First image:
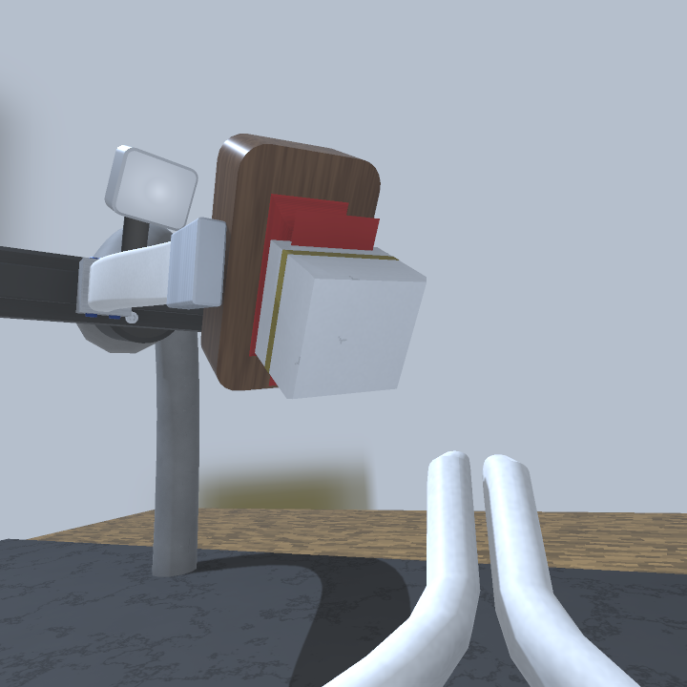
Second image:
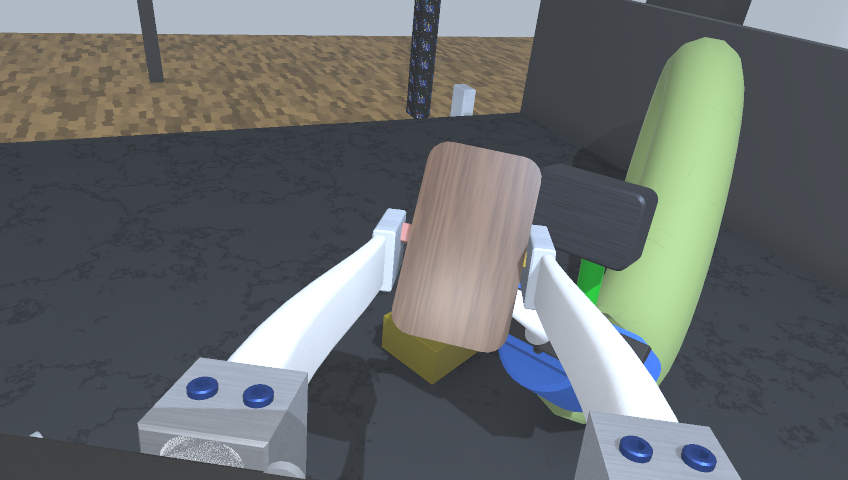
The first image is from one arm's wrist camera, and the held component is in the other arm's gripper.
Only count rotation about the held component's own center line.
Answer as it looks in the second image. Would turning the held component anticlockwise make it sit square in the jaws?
yes
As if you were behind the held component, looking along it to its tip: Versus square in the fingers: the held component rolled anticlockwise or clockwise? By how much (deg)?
clockwise, 6°
